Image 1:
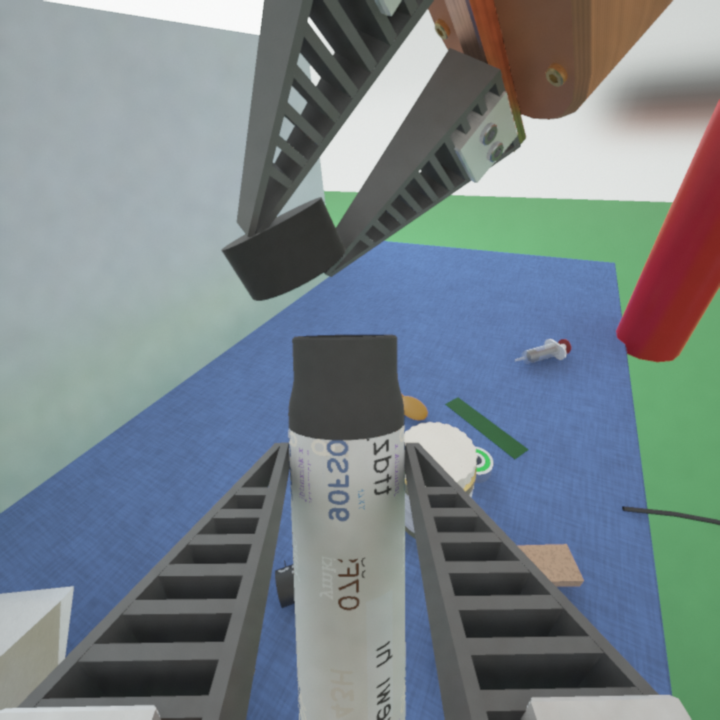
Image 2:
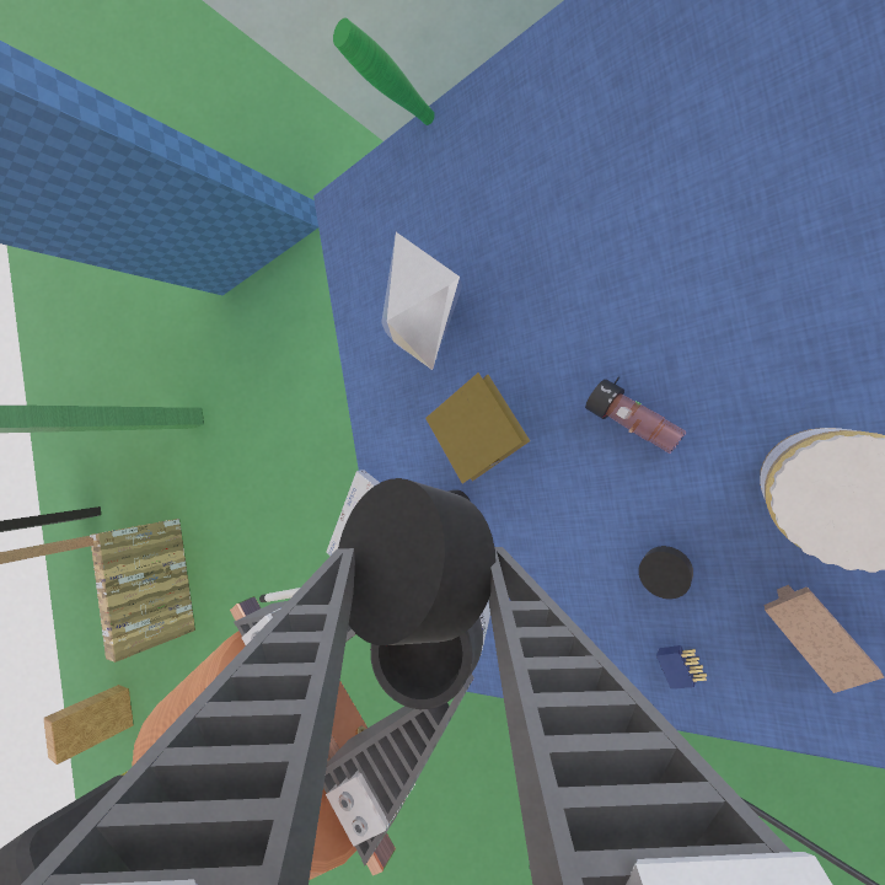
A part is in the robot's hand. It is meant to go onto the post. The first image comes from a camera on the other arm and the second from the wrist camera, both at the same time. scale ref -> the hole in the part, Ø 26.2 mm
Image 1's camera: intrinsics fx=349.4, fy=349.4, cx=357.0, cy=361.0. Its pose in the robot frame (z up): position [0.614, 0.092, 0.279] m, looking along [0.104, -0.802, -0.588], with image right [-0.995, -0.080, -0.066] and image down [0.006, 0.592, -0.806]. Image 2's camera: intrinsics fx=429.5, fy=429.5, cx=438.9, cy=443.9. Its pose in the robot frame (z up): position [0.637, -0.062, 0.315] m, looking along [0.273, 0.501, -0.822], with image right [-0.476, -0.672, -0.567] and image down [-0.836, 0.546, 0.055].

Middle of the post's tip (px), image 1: (345, 335)
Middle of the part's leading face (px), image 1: (298, 273)
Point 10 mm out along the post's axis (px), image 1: (344, 293)
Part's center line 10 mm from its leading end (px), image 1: (280, 240)
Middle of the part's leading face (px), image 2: (437, 563)
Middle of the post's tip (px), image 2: (420, 652)
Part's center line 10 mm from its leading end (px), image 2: (403, 559)
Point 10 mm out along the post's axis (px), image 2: (411, 662)
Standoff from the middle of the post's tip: 17.5 mm
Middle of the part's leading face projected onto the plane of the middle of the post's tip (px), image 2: (448, 560)
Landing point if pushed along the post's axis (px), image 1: (300, 334)
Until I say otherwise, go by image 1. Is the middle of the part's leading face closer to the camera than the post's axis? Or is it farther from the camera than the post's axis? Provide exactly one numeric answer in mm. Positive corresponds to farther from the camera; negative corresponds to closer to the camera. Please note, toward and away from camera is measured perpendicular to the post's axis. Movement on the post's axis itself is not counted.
19.2
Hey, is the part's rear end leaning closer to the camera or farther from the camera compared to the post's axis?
Closer
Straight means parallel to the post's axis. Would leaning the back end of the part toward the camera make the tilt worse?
Yes
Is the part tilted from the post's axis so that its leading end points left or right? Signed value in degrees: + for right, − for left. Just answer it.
26
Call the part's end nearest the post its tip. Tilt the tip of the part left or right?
Left
